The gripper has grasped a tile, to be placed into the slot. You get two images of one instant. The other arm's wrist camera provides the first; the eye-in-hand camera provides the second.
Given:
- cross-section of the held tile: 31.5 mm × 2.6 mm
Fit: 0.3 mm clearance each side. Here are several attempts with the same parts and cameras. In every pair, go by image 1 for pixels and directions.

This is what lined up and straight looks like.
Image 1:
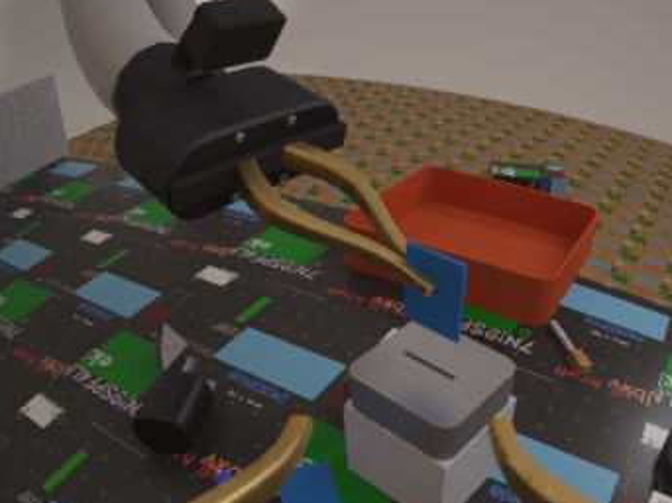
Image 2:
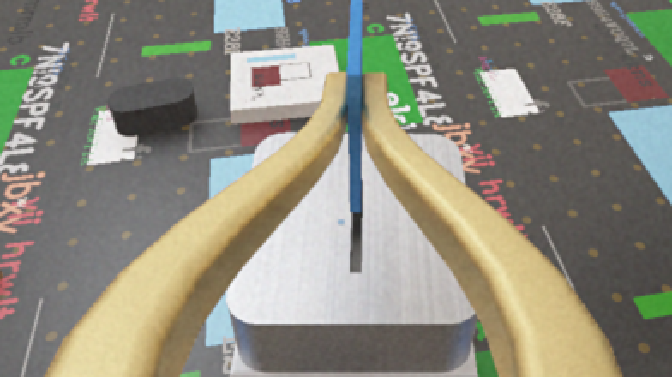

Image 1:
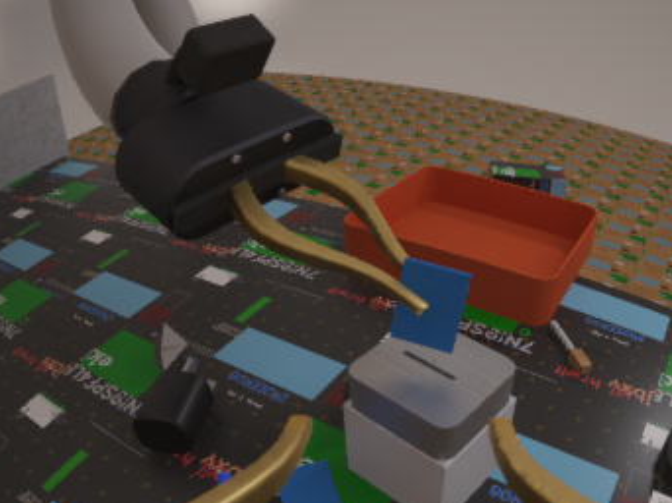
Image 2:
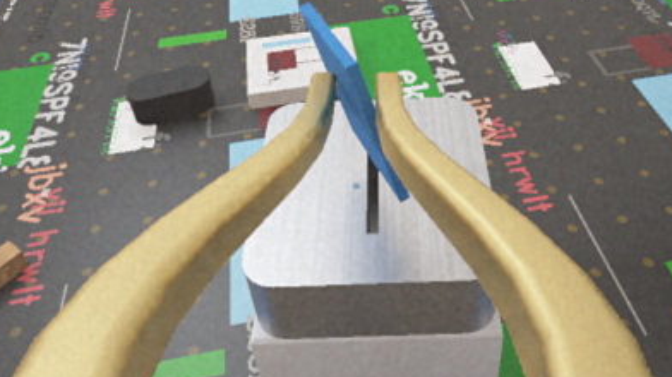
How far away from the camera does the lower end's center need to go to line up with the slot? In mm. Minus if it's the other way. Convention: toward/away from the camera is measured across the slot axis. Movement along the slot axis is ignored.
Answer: -0.4
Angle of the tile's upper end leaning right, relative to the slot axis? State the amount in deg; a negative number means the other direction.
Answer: +9

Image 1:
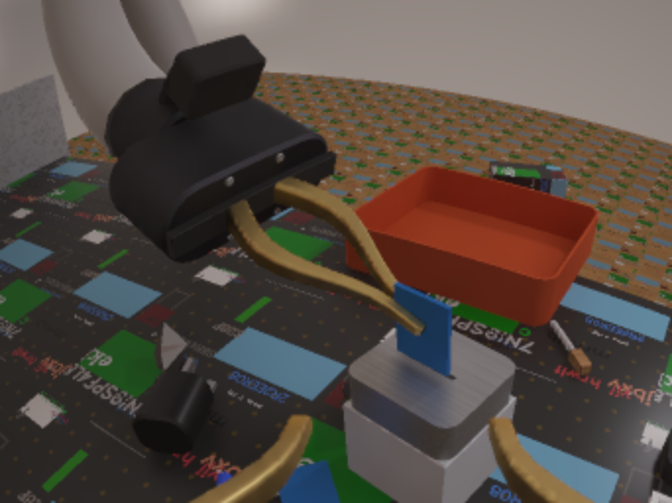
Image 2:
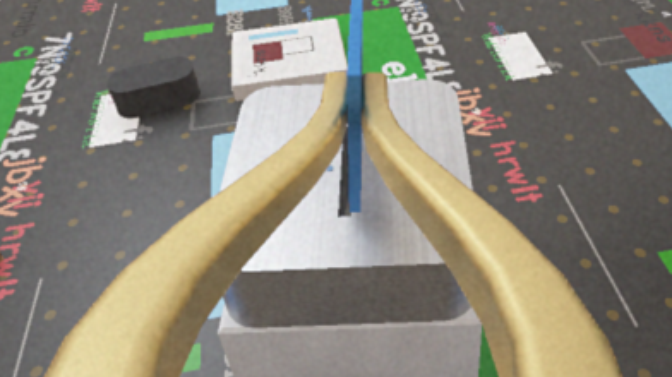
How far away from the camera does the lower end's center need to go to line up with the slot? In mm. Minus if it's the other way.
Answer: +1.3
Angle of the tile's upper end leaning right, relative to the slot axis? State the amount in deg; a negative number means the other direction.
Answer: -3

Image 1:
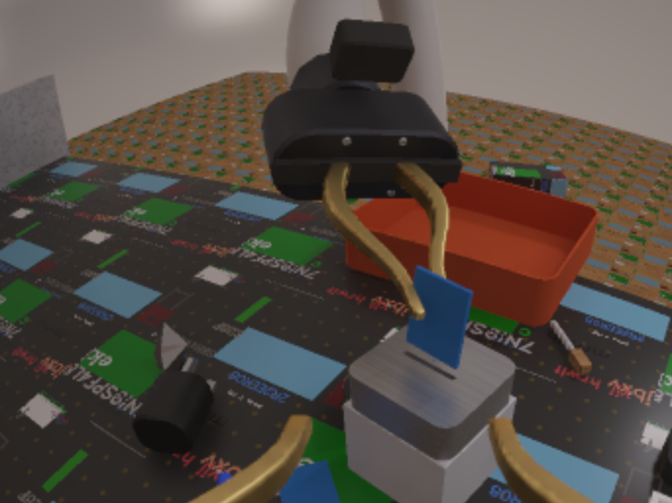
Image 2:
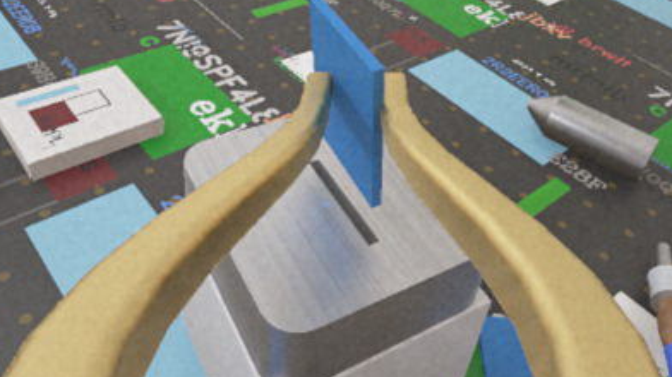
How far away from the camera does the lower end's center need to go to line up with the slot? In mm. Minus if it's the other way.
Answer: +2.9
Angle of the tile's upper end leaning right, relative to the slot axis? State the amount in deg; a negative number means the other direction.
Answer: +5

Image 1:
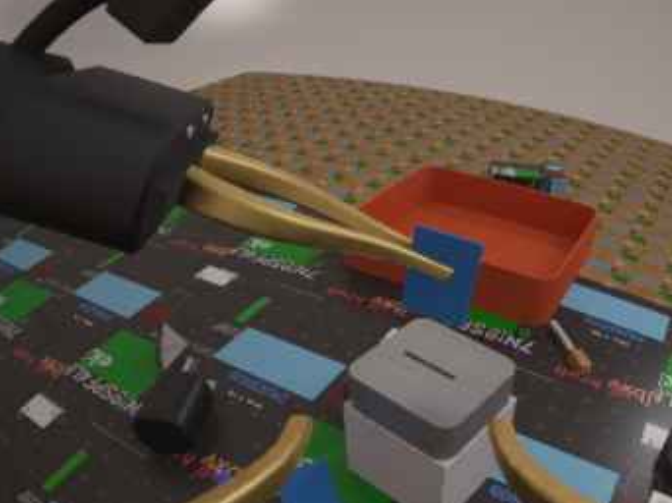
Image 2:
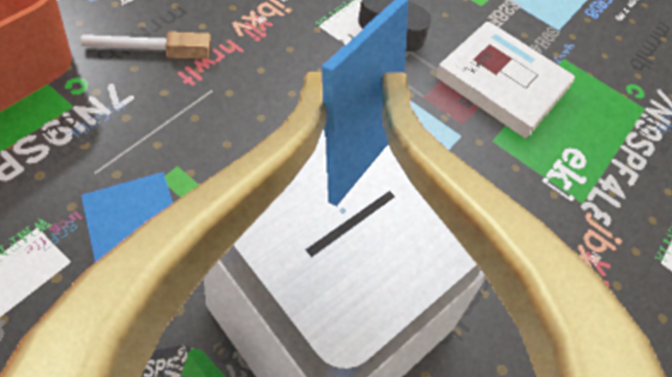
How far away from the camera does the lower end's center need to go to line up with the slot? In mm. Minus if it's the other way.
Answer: 0.0
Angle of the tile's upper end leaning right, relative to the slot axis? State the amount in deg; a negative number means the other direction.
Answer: +8
